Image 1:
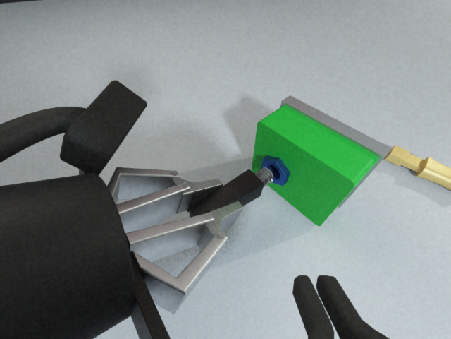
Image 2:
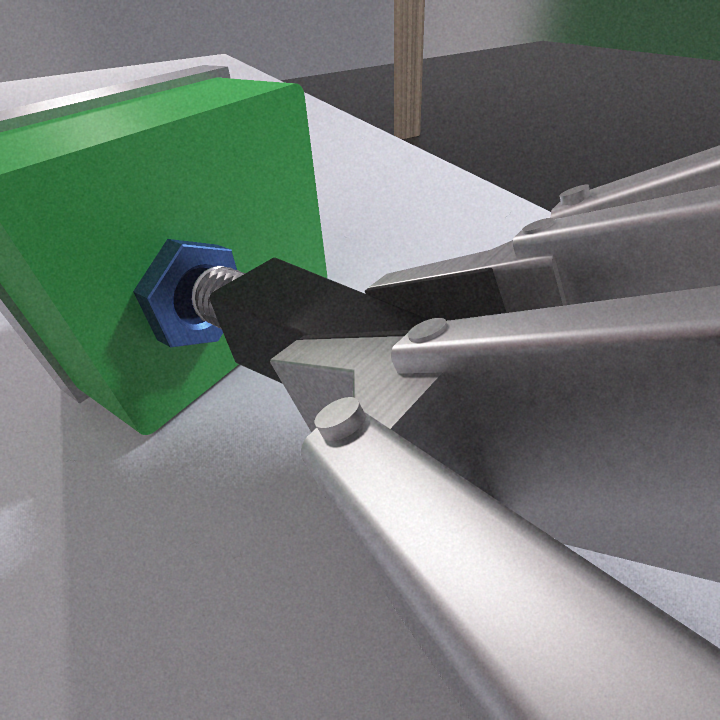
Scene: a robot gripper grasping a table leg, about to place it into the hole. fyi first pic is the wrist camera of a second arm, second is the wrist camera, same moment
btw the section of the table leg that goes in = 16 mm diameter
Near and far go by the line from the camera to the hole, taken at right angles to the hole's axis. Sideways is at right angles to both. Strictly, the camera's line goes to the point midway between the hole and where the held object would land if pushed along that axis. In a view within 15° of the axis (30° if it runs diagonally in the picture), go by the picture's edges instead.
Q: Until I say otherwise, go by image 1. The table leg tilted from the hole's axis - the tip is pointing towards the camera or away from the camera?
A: away
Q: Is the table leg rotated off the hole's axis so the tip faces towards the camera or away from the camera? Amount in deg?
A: away, 3.1°
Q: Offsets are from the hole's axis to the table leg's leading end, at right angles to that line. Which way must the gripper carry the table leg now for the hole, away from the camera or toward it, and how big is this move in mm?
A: Away from the camera, 3.5 mm.
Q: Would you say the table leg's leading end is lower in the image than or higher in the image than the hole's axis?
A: higher
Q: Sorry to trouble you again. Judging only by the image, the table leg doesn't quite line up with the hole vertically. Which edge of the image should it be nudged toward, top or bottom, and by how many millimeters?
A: Bottom, 1.3 mm
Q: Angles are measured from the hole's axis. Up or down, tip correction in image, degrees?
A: Up 6.4°
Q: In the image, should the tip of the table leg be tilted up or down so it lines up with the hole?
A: up
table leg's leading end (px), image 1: (267, 174)
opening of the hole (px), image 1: (272, 172)
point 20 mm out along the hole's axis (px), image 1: (258, 184)
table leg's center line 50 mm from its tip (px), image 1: (225, 200)
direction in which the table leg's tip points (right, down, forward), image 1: [0.80, -0.43, 0.42]
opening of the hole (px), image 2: (202, 297)
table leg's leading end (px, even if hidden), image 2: (217, 294)
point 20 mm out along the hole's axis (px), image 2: (252, 319)
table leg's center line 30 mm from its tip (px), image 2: (292, 326)
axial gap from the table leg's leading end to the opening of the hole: 7.8 mm
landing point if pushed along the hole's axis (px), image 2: (198, 286)
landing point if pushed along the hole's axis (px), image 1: (273, 170)
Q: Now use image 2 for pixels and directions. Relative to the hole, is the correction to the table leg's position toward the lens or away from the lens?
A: Away from the lens
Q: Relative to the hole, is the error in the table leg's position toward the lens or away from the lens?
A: Toward the lens
